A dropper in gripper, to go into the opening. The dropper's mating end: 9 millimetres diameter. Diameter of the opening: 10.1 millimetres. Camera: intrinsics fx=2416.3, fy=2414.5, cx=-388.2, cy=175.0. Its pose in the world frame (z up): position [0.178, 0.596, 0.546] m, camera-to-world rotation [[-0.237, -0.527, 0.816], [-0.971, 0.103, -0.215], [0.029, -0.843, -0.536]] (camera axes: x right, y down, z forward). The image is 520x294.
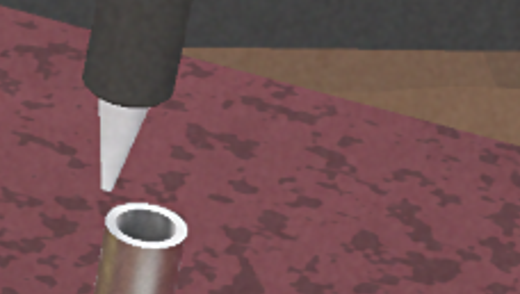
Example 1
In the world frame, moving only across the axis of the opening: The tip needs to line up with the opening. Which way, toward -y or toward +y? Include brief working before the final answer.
Move to the right ≈ 7.3 mm, along [-0.48, -0.87, 0.00]
Move away from the viewer ≈ -7.0 mm, along [0.87, -0.48, 0.00]
y: 7.3 × -0.87 + -7.0 × -0.48 = -3.0 mm
=> -y
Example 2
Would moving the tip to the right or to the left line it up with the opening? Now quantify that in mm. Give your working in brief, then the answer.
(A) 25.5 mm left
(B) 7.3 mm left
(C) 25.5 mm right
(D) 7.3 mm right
Tip at (107, 188), opening at (146, 225)
Gap along the axis ≈ 1.6 mm
Pushed straight in, it lands at (105, 196)
Its miss has a component of 44.9 px to the left
Scale that way ≈ 6.16 px/mm
Offset = 44.9 / 6.16 = 7.3 mm
=> D
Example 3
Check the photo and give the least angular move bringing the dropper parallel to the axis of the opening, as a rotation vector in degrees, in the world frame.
[-2, 0, 0]
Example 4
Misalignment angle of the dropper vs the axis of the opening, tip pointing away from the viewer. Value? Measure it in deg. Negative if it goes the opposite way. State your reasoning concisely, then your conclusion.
Tip at (107, 188)
30 mm back along its center line: (138, 30)
If it were straight, that would be at (133, 30)
The difference has a component of 1.7 px away from the viewer
At about 2.93 px/mm, that's 1.7 / 2.93 = 0.6 mm
Its upper end leans asin(0.6 / 30) = 1° that way, so its tip points toward the viewer
=> -1
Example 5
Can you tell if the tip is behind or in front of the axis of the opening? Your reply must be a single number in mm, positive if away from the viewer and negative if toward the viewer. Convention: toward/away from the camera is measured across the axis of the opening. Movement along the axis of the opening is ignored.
+7.0
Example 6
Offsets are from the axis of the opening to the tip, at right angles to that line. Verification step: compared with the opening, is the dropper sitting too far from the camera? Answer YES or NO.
YES
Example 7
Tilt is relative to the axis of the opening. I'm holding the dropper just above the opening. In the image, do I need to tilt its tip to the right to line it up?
Yes
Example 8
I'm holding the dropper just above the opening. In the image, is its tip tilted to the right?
No
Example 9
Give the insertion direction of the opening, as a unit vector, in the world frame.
[0.00, 0.00, -1.00]
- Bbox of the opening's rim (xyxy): [115, 208, 177, 242]
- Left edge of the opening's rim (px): (115, 220)
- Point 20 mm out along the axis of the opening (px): (164, 121)
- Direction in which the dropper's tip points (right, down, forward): [-0.06, 0.85, 0.53]
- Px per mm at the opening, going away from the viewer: 3.2
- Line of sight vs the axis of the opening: 58 degrees
